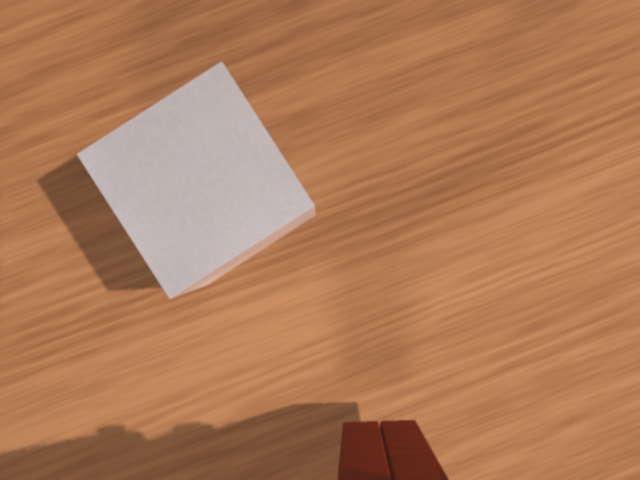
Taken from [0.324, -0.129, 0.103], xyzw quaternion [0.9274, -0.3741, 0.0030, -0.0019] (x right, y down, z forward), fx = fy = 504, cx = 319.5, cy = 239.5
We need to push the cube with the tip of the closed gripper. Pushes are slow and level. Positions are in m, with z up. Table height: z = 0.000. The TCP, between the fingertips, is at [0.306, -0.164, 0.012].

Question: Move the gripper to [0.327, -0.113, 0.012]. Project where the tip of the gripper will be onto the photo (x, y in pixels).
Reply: [270, 163]

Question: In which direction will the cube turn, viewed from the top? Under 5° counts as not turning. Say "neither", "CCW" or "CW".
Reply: CCW
